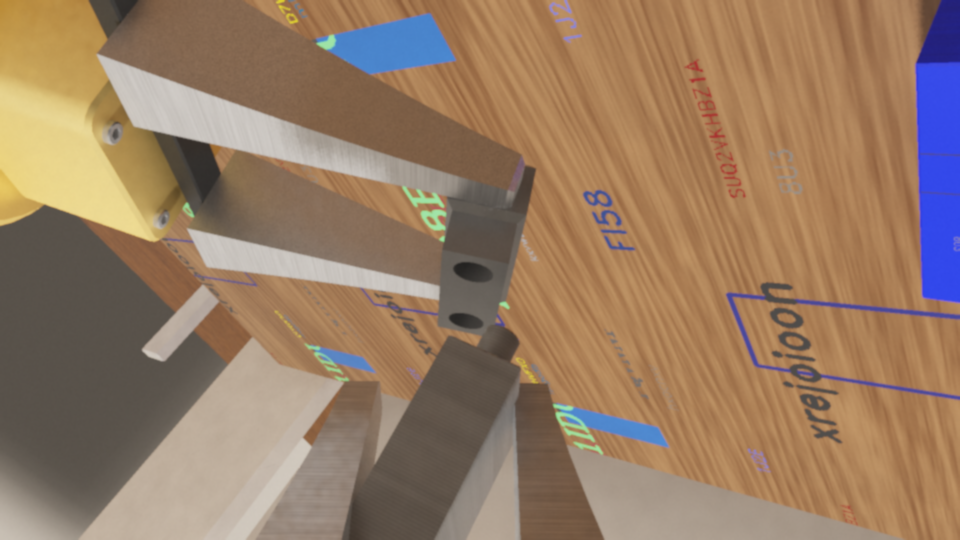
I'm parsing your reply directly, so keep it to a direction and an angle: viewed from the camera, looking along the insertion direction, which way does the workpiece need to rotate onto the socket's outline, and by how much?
clockwise 5°
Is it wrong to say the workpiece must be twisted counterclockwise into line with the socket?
Yes
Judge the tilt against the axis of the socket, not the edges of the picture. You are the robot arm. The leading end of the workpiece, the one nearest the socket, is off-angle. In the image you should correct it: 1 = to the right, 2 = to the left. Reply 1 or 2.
2
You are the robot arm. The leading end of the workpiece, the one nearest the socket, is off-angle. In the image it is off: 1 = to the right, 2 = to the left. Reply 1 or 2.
1
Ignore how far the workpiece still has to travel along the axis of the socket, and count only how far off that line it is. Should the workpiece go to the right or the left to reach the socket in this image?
The left
